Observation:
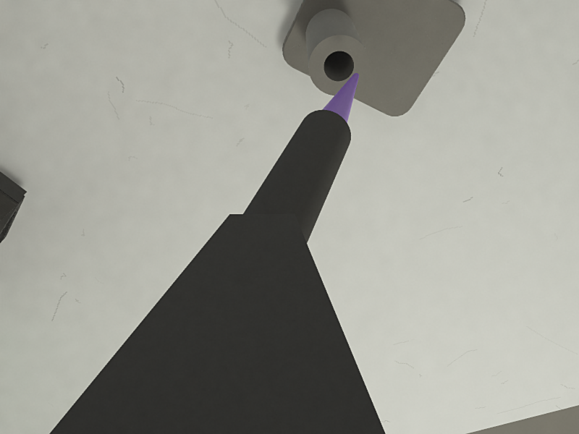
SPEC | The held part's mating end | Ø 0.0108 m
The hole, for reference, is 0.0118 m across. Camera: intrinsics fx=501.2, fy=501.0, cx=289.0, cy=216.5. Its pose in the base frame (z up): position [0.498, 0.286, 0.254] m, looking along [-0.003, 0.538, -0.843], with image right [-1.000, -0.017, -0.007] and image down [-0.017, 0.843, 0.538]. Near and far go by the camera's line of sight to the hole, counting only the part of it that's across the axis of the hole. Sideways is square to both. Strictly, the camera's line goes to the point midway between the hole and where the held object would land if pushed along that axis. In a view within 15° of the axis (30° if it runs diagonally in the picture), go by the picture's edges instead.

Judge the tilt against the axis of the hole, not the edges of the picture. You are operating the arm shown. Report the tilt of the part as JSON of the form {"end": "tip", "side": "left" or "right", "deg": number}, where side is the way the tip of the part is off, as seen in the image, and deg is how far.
{"end": "tip", "side": "right", "deg": 17}

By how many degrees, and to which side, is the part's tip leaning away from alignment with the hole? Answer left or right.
17 degrees, right

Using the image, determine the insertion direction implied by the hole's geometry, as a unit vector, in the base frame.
[0.00, 0.00, -1.00]

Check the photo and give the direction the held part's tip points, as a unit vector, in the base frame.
[-0.28, -0.07, -0.96]

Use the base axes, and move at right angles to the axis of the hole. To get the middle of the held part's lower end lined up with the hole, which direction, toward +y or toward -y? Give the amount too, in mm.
0 mm

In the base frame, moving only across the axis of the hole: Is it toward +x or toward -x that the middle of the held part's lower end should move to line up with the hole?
+x

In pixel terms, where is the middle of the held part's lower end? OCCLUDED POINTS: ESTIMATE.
(356, 75)

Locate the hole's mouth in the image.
(338, 66)

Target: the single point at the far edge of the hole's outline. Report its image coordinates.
(343, 80)

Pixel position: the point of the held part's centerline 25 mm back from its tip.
(341, 102)

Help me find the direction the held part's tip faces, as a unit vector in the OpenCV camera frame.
[0.29, -0.57, 0.77]

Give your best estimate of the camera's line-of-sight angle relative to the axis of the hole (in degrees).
17

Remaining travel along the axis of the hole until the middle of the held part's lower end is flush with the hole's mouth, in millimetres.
13 mm

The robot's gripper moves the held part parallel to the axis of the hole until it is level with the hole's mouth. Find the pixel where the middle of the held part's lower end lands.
(352, 66)
